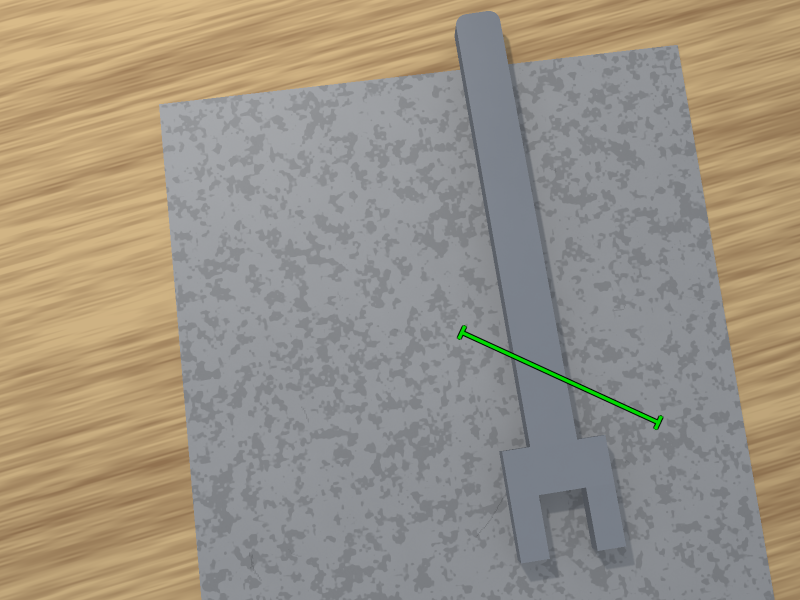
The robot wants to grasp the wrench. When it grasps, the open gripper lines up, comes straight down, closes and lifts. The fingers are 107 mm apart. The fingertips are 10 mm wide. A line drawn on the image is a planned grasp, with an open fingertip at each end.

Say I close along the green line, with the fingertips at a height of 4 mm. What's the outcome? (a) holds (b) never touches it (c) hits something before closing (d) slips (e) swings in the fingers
e
